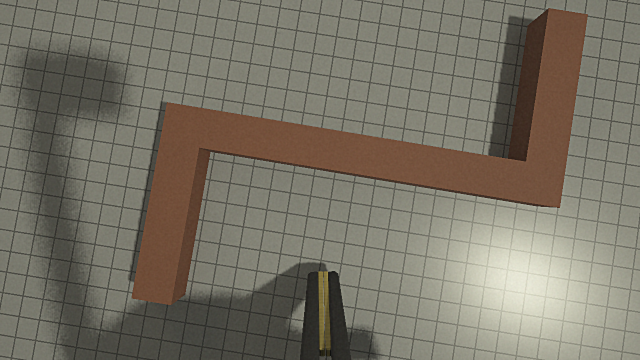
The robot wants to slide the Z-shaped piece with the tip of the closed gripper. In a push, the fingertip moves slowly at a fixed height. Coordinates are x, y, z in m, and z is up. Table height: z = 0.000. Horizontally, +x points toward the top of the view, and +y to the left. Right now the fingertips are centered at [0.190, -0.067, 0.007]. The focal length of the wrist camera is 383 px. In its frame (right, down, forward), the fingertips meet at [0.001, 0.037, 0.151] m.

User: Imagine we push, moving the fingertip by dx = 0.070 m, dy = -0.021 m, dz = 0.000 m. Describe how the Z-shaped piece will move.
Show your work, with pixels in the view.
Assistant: The push goes from [323, 274] to [374, 98].
In the view, it goes mostly up.
The center of mass is at [360, 156].
The push's line passes through the center of mass.
Pushing up, through the center of mass, slides it with almost no turn.
Answer: It slides along with almost no turn.
